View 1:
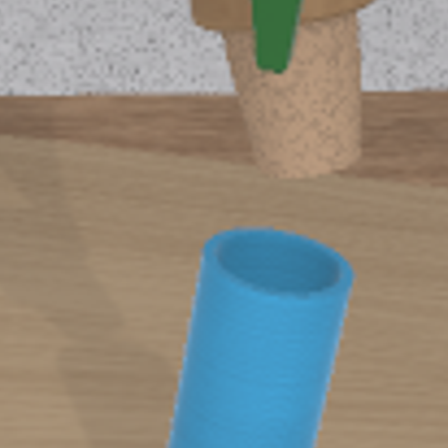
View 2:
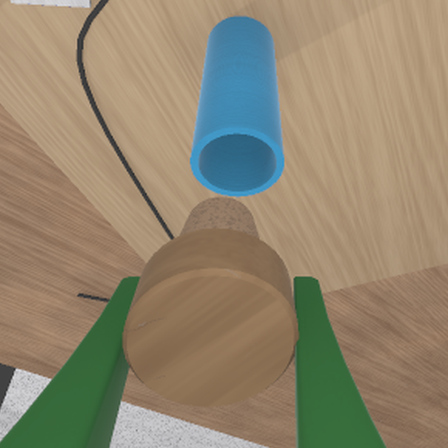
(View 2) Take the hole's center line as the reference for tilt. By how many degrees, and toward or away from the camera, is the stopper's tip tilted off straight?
20 degrees, away from the camera.
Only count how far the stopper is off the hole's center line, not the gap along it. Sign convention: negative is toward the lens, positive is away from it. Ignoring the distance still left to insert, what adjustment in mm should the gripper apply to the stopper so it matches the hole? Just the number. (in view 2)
-3.0
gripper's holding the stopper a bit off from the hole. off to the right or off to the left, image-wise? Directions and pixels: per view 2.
to the left
